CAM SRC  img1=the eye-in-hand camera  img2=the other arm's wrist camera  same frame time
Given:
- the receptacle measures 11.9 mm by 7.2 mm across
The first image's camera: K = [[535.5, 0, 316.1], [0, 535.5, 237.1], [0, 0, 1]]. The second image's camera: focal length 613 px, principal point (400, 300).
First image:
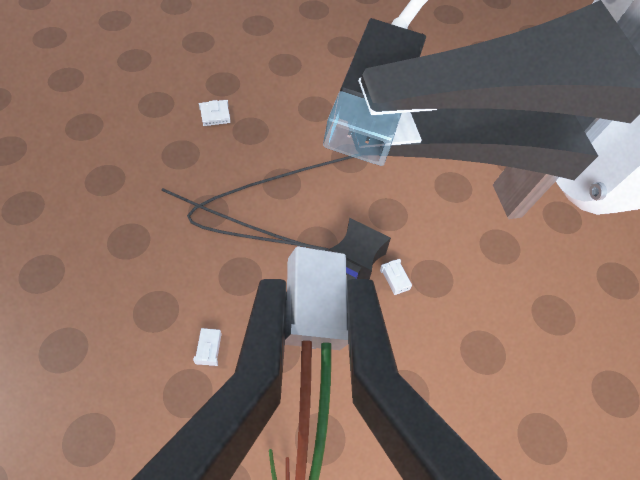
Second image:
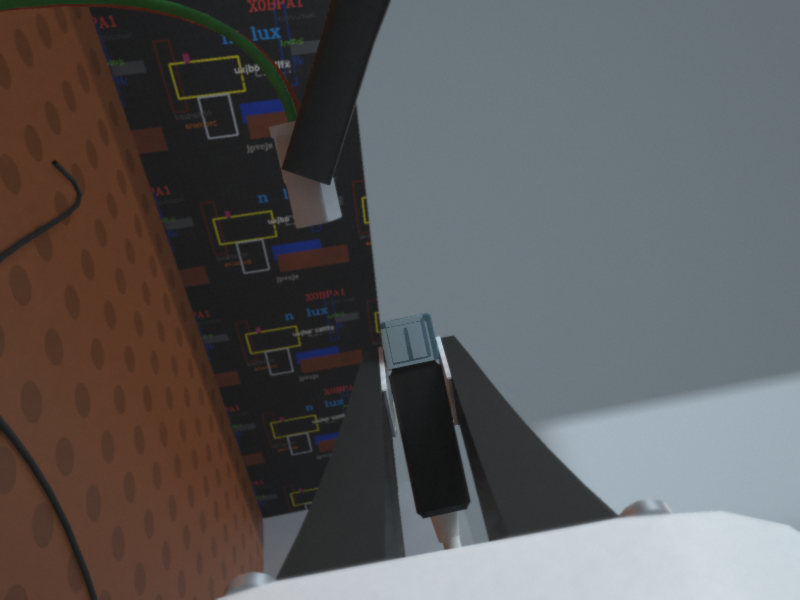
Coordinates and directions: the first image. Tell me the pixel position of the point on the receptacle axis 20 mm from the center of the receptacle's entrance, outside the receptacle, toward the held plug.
(329, 217)

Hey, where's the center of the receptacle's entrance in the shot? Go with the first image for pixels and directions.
(356, 144)

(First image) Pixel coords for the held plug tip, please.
(316, 256)

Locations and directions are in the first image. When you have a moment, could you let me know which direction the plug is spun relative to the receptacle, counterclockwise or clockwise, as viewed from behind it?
Clockwise

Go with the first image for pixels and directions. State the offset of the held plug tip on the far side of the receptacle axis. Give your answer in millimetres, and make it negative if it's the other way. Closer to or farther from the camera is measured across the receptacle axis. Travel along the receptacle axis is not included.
12.3

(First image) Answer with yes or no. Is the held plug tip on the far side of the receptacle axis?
yes

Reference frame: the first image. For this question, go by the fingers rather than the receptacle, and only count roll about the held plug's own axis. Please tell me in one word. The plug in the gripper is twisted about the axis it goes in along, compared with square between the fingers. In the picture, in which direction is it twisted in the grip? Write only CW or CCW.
CW

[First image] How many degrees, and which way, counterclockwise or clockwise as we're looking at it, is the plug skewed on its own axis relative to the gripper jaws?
19 degrees clockwise

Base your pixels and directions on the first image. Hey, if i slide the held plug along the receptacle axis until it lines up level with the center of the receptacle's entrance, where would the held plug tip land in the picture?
(345, 176)

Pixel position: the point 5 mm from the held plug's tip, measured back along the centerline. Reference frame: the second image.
(314, 198)

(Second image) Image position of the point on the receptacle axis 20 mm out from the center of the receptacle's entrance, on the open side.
(382, 224)

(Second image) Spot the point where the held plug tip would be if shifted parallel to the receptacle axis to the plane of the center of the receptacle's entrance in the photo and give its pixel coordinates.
(341, 334)

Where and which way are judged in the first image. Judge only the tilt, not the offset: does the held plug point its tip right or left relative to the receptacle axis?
left

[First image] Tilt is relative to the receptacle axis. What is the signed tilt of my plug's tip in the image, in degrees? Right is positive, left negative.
-18°

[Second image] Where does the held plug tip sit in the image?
(320, 222)

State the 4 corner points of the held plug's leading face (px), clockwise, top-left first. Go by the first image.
(296, 245), (346, 253), (335, 265), (287, 258)

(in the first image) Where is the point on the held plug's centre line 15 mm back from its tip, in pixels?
(316, 321)

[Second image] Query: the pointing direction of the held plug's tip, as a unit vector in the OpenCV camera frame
[0.20, 0.96, 0.18]

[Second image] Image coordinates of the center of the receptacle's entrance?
(403, 321)

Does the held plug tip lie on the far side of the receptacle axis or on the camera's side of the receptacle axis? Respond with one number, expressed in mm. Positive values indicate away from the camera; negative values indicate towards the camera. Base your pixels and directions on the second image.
0.5

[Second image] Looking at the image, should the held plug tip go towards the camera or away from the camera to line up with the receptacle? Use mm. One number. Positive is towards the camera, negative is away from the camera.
0.5
